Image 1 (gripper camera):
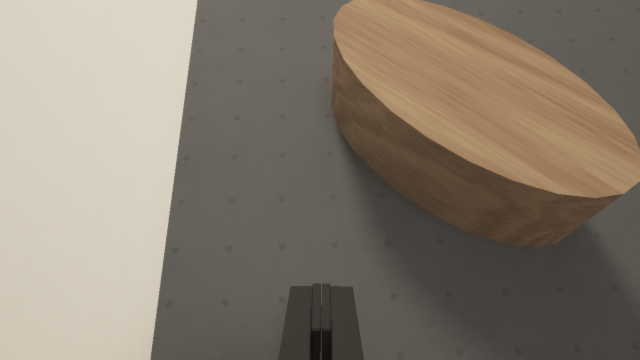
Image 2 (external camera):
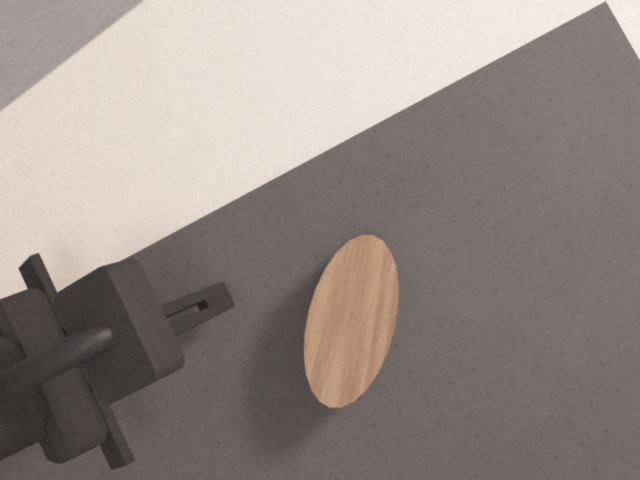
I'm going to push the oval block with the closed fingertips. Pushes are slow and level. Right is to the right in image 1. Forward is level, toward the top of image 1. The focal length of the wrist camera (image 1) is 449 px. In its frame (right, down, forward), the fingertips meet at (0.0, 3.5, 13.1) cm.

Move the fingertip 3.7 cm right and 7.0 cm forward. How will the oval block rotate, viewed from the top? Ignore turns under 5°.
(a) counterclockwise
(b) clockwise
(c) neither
b

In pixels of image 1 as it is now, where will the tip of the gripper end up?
(421, 107)

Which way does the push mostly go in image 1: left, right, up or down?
up

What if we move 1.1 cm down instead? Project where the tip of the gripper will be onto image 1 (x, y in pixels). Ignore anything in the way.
(321, 308)

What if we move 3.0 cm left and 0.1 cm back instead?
(217, 305)

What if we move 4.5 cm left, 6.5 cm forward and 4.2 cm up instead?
(158, 29)
